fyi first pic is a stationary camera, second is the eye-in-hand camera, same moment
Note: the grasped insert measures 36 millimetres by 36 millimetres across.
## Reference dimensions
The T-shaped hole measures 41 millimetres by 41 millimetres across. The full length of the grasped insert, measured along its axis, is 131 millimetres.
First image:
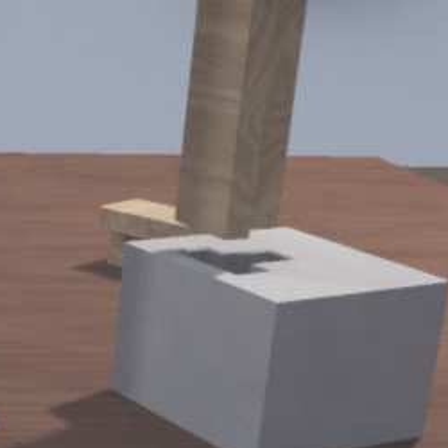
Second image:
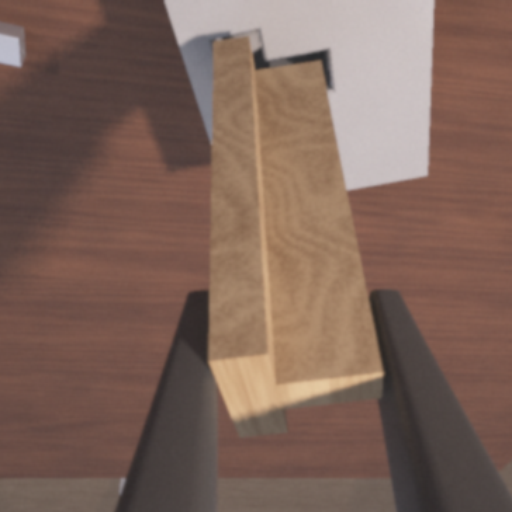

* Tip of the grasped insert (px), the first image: [234, 227]
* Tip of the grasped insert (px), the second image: [272, 82]

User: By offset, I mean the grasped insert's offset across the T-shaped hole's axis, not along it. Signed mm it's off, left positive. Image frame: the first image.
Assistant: 5.3 mm
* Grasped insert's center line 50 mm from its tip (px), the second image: [281, 169]

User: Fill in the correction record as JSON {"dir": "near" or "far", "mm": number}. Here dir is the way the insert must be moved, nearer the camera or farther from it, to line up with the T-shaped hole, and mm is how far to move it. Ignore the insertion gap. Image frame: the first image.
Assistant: {"dir": "near", "mm": 4.2}

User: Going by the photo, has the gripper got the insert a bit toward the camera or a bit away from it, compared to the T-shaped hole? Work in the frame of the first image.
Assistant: A bit away from the camera, 4.2 mm.

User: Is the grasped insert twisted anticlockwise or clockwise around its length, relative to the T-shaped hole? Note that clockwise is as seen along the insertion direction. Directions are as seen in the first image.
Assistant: Clockwise
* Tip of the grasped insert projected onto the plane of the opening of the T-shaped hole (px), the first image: [230, 254]
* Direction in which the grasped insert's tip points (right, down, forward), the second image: [-0.06, -0.81, 0.59]
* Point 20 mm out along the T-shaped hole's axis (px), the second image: [280, 111]
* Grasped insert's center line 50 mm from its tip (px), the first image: [248, 107]
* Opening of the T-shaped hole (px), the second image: [277, 82]
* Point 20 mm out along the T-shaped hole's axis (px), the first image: [249, 211]
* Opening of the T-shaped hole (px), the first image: [243, 258]
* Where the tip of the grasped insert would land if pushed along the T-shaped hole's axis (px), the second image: [271, 66]
